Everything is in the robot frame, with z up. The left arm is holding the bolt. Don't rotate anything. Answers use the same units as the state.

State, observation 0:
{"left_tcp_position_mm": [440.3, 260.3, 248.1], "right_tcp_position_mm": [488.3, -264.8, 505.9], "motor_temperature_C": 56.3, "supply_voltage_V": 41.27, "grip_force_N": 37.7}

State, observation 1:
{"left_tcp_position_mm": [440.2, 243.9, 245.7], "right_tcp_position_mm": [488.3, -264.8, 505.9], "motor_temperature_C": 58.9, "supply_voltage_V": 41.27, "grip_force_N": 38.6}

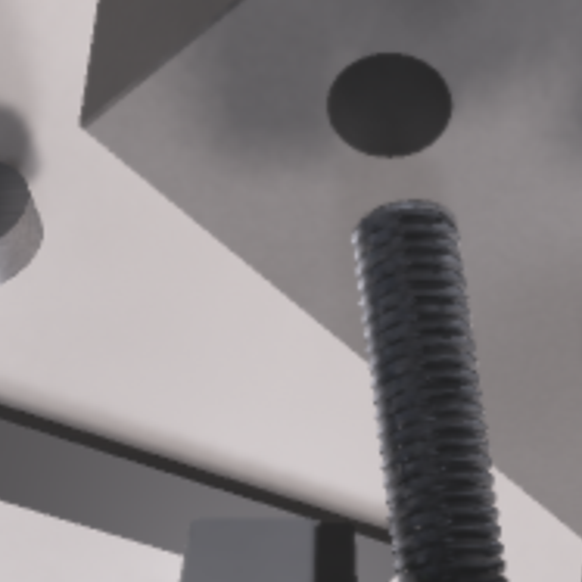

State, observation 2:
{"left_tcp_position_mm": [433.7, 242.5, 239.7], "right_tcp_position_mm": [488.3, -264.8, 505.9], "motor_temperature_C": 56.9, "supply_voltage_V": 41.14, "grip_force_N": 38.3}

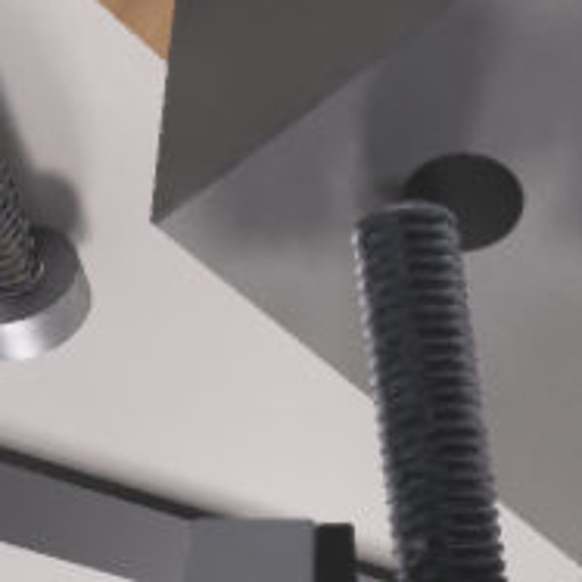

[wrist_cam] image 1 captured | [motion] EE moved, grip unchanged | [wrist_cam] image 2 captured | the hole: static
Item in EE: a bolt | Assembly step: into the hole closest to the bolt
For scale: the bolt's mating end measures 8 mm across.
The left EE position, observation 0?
[440.3, 260.3, 248.1]
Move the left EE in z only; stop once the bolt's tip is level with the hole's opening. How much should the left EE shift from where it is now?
[0.0, 0.0, -2.4]
